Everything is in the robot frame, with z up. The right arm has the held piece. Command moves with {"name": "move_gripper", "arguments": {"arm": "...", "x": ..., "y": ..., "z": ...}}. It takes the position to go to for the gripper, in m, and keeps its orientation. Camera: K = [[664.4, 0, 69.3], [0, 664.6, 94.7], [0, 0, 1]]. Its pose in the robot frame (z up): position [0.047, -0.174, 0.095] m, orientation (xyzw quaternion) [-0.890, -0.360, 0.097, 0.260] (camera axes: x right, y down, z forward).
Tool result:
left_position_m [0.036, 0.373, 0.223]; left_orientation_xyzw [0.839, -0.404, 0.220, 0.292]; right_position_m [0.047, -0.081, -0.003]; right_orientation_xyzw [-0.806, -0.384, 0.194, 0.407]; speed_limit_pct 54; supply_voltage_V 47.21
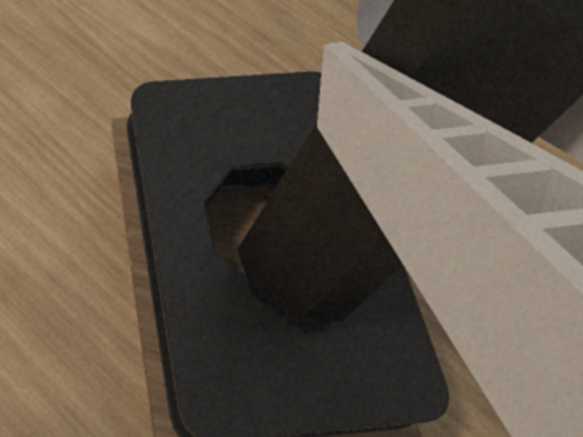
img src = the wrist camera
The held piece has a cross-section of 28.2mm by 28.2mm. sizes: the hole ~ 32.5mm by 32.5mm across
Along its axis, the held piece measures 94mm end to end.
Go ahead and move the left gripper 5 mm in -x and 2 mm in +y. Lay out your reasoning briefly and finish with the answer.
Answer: Now at [0.036, 0.373, 0.223]
Move by [-0.005, 0.002, 0.000]
x: 0.036 - 0.005 = 0.031
y: 0.373 + 0.002 = 0.375
z: 0.223 + 0.000 = 0.223
Final answer: {"name": "move_gripper", "arguments": {"arm": "left", "x": 0.031, "y": 0.375, "z": 0.223}}
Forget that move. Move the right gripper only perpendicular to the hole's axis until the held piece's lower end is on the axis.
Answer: {"name": "move_gripper", "arguments": {"arm": "right", "x": 0.035, "y": -0.074, "z": -0.003}}
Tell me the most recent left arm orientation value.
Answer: [0.839, -0.404, 0.220, 0.292]
